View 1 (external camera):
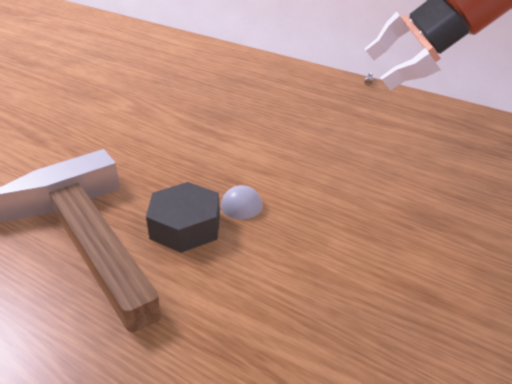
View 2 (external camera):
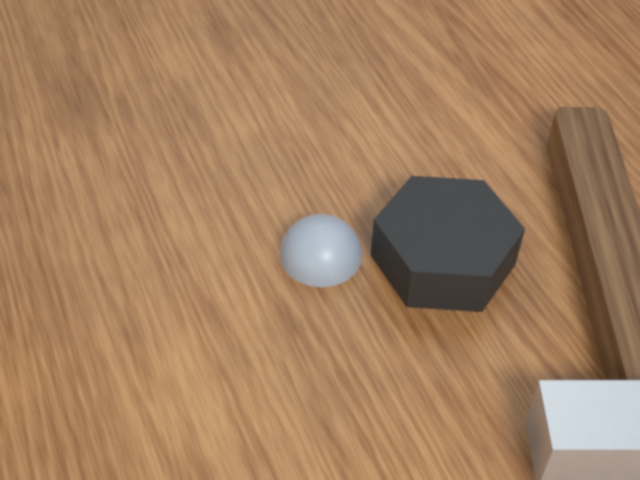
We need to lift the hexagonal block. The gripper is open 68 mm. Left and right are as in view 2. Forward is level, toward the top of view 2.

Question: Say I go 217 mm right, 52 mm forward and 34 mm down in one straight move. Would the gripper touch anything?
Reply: No
